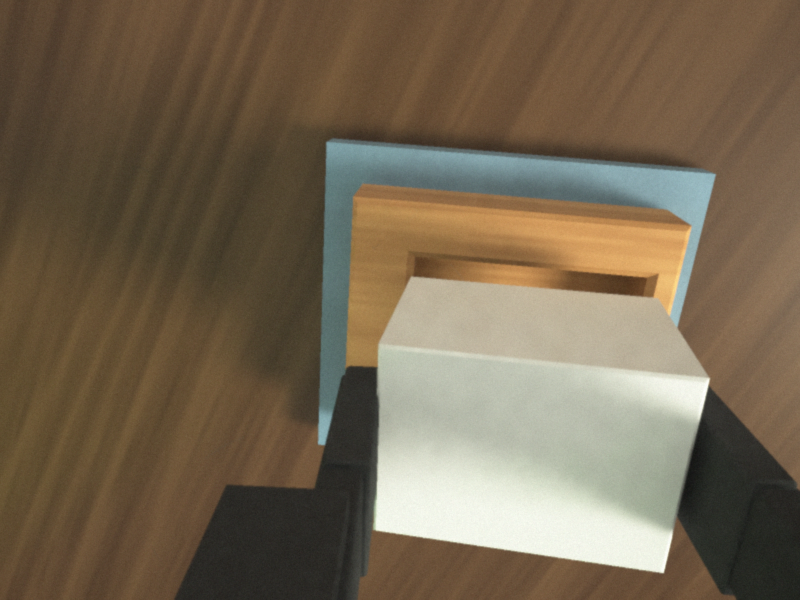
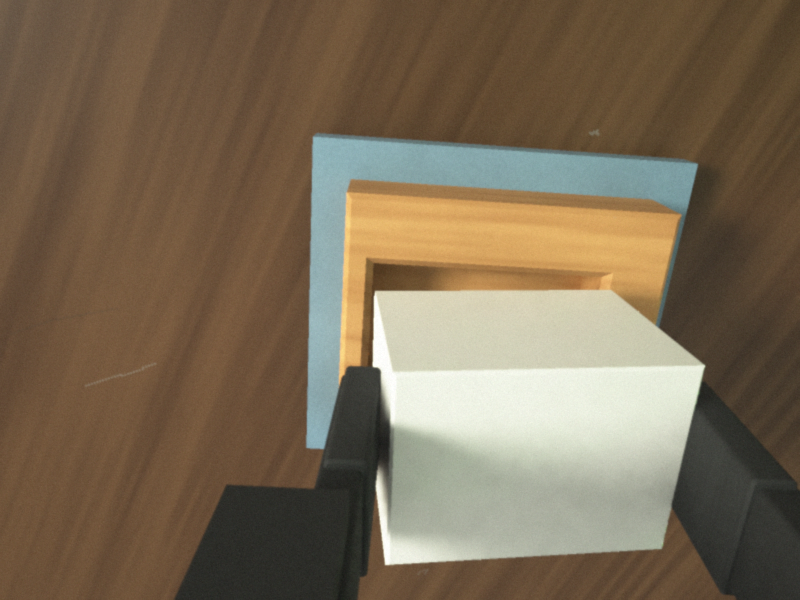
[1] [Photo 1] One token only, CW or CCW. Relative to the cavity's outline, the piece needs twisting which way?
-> CW
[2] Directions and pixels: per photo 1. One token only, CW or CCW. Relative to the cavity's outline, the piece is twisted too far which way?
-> CCW
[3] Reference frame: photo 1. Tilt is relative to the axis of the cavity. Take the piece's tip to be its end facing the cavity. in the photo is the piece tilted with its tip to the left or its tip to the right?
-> right
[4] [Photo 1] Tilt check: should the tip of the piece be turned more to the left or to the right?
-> left
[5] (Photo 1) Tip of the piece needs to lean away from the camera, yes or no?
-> No
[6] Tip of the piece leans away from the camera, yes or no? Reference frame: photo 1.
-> Yes
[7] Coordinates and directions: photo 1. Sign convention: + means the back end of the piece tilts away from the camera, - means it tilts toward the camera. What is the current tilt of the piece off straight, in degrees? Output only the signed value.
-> -2
